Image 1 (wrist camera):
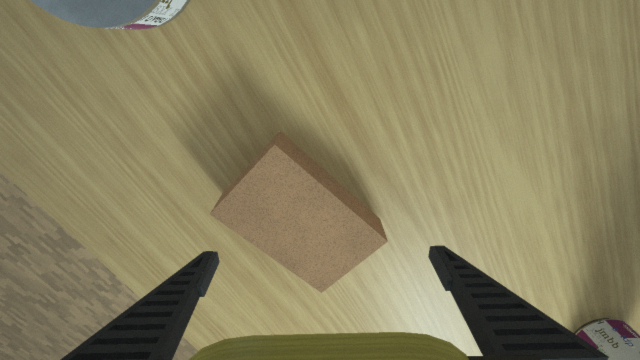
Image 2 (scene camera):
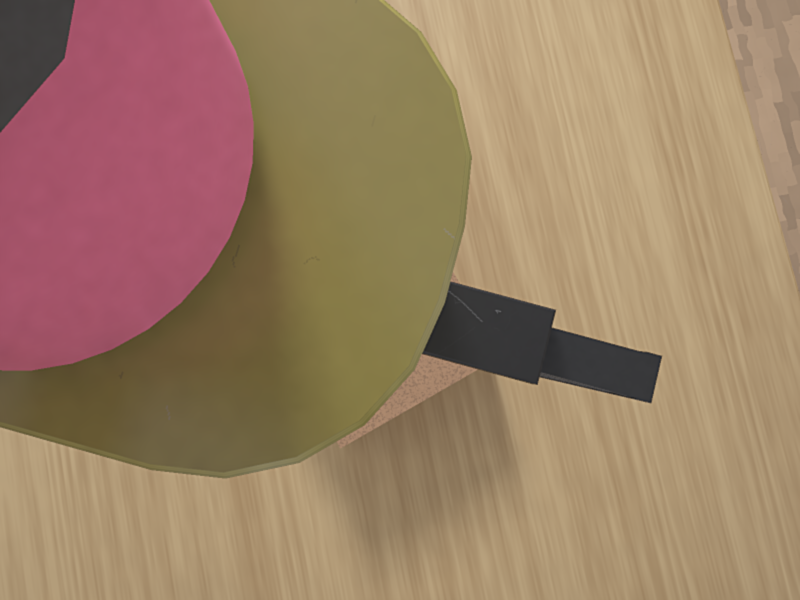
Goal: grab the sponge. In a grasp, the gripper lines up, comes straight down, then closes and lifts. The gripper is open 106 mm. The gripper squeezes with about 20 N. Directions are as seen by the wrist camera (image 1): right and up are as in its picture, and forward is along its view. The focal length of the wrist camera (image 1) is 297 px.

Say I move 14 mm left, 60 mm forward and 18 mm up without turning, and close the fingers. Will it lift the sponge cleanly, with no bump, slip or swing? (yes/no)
no
